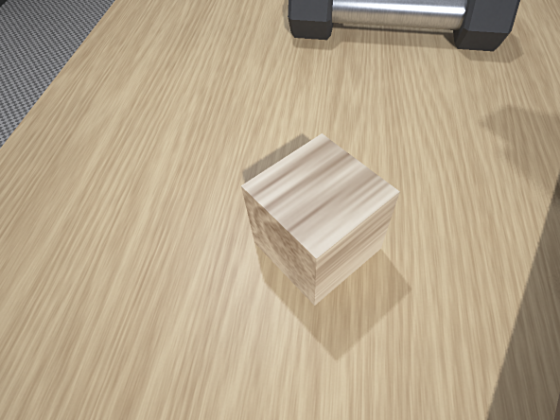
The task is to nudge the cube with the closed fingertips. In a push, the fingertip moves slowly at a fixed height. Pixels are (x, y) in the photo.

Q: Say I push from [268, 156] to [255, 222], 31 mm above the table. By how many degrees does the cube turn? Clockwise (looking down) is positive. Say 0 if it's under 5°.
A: -28
